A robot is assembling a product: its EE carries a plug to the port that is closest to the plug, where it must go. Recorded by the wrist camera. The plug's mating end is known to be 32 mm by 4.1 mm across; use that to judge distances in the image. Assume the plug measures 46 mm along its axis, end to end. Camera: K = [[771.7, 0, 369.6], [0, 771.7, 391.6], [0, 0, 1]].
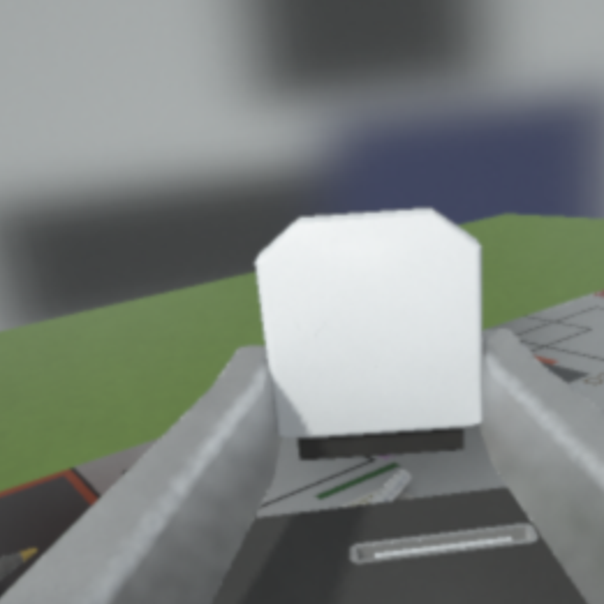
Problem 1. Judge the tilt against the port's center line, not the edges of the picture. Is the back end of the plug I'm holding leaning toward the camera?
Yes.

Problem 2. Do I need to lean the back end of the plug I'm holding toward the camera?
No.

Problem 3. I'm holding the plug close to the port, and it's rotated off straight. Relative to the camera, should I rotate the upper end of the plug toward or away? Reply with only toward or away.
away

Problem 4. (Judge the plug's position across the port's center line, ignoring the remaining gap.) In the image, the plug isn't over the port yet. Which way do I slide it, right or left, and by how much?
Right, 9.8 mm

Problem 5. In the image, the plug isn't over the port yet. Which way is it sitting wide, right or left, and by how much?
Left, 9.8 mm

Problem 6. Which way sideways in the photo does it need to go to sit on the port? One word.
right

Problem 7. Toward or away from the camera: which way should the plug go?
Toward the camera

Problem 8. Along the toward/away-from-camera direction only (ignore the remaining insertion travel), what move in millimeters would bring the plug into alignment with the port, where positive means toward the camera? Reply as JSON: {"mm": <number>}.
{"mm": 12.4}

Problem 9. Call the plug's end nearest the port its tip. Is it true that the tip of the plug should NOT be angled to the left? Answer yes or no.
yes

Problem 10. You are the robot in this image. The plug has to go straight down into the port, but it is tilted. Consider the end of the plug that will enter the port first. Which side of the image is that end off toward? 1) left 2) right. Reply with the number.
1

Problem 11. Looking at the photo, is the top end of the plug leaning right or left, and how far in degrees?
Right, 3°
